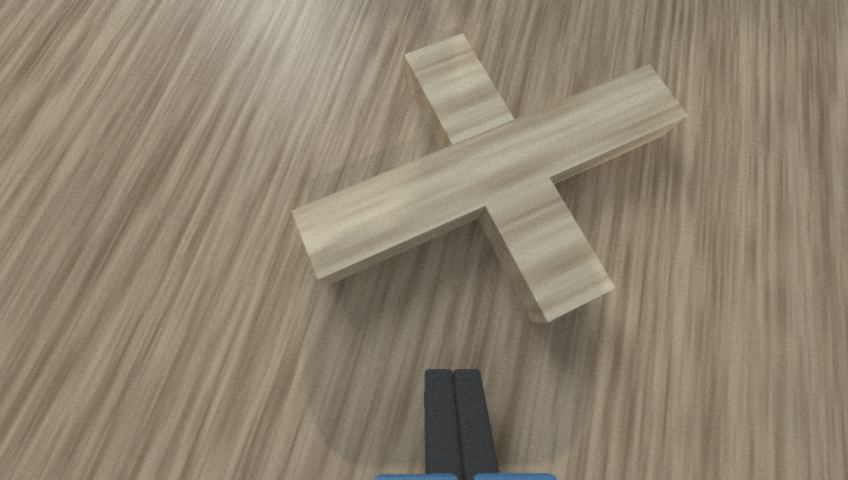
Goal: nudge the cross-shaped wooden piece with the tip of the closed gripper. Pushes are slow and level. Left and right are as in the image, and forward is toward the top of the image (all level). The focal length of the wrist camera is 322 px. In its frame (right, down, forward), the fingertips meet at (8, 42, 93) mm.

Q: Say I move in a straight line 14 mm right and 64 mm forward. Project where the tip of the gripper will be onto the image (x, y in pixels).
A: (489, 179)

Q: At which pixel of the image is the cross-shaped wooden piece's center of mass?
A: (495, 170)

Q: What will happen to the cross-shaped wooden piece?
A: It slides along with almost no turn.
